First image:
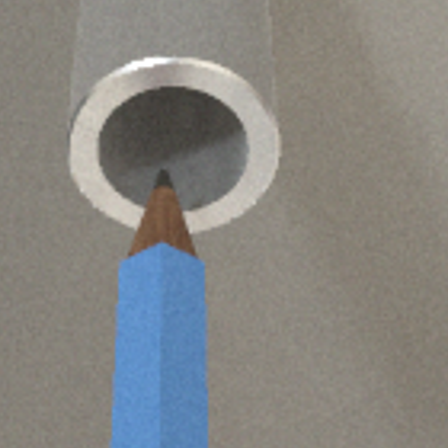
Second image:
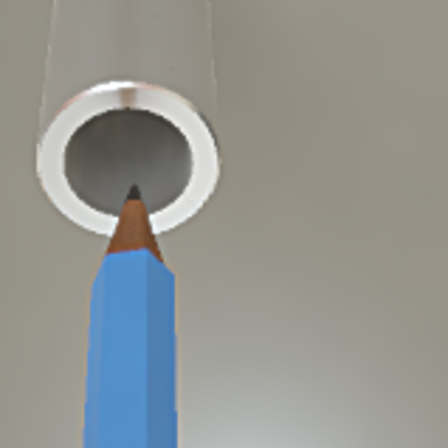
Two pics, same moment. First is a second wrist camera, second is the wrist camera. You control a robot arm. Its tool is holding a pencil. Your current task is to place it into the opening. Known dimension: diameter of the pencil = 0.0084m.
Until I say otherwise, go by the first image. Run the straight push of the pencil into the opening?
Yes. It's lined up and straight, so push it straight in.
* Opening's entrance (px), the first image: (173, 150)
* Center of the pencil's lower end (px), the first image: (163, 172)
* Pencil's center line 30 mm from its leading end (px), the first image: (160, 395)
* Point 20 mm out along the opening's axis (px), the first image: (171, 285)
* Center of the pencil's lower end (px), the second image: (134, 187)
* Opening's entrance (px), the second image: (128, 163)
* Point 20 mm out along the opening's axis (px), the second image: (125, 277)
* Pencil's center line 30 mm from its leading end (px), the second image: (131, 378)
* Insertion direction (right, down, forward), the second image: [0.00, -0.41, 0.91]
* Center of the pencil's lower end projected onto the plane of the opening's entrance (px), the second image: (134, 167)
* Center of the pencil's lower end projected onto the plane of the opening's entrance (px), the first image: (164, 148)
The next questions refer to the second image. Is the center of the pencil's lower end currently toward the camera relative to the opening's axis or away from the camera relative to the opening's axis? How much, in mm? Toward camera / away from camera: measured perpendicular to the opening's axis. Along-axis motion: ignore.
Away, 0.5 mm
